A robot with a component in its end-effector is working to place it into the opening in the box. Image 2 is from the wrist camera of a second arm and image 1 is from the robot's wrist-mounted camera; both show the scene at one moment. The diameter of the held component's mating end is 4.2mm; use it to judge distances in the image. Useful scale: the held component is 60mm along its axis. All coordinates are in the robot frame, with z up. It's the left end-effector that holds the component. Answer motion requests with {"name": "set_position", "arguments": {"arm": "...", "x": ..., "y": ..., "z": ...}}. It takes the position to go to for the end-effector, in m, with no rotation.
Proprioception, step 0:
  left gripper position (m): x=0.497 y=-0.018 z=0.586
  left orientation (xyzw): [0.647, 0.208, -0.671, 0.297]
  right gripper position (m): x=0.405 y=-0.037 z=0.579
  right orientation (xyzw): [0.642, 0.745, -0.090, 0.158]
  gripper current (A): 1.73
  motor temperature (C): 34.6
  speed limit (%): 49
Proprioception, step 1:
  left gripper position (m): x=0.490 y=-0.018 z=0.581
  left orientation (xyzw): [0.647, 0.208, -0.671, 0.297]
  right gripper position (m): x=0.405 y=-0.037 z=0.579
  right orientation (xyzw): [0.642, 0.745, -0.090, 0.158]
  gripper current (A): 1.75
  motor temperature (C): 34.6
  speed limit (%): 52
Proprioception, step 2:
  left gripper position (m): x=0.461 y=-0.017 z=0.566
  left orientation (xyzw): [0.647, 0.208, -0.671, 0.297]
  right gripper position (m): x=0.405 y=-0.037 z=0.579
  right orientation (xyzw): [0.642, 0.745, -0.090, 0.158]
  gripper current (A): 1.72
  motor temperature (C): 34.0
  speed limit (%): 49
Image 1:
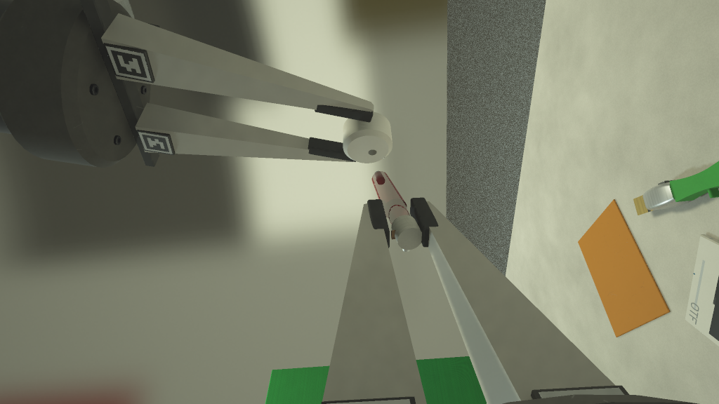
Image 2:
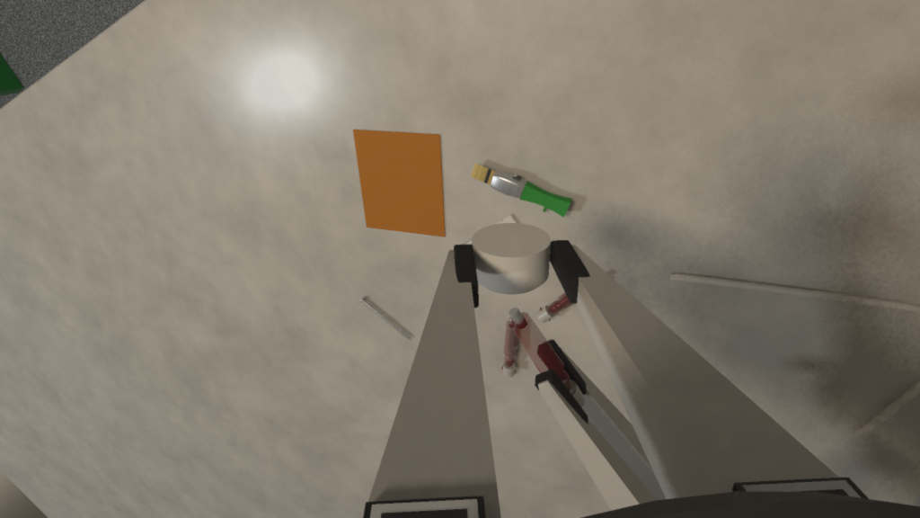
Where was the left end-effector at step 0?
x=0.497 y=-0.018 z=0.586
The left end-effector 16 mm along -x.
{"name": "set_position", "arguments": {"arm": "left", "x": 0.445, "y": -0.017, "z": 0.566}}
